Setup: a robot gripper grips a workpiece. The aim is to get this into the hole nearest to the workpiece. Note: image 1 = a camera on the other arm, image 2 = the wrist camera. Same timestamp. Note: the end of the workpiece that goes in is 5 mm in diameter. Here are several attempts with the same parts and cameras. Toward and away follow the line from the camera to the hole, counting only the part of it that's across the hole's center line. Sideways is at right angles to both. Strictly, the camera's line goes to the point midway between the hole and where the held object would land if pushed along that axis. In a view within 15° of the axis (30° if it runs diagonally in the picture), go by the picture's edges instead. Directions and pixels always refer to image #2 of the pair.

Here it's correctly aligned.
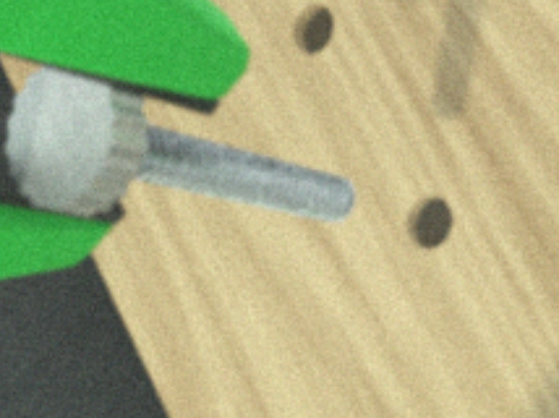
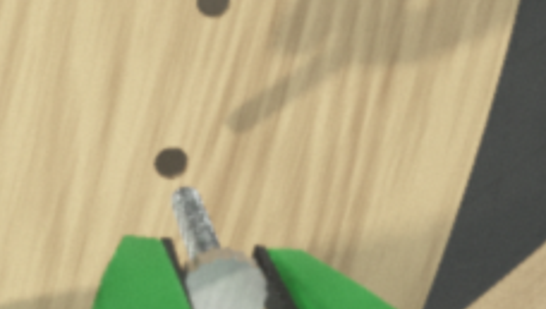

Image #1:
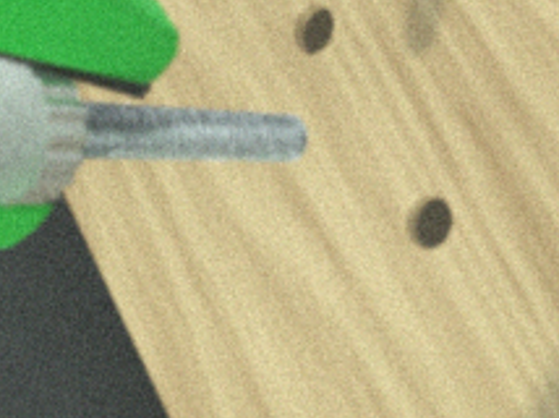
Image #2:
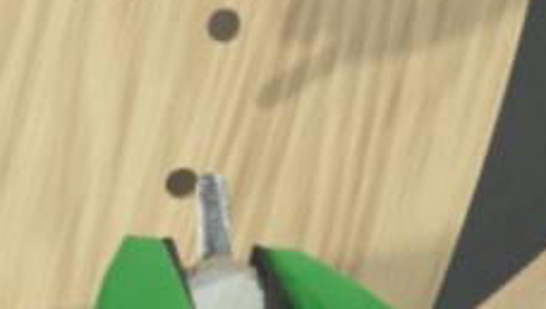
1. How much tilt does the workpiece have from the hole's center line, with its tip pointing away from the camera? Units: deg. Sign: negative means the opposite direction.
-2.9
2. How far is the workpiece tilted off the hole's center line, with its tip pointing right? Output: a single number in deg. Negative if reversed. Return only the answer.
9.4
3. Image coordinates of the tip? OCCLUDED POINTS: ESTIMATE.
(211, 184)
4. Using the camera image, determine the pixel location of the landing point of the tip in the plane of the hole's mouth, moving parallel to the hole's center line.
(193, 145)

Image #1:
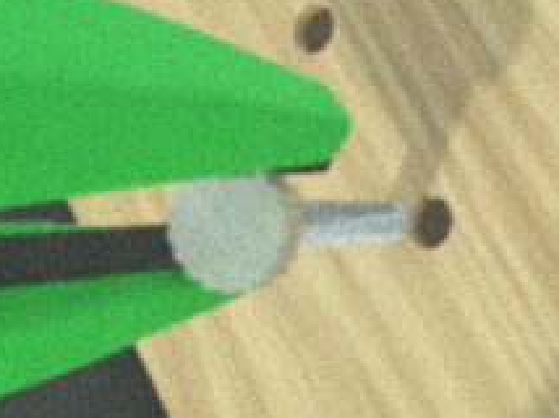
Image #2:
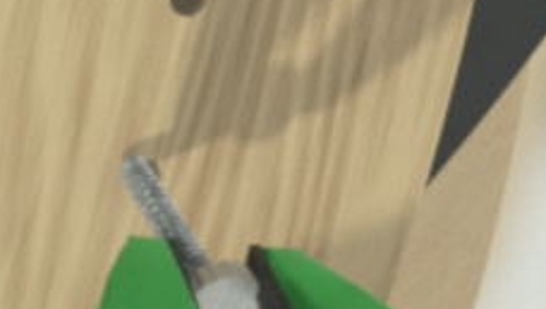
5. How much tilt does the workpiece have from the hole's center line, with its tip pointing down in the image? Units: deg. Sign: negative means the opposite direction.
-13.5
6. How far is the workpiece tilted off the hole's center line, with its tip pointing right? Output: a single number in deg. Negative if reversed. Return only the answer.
-0.5
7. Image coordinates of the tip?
(132, 167)
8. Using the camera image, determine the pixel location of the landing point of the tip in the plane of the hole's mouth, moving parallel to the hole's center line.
(128, 163)
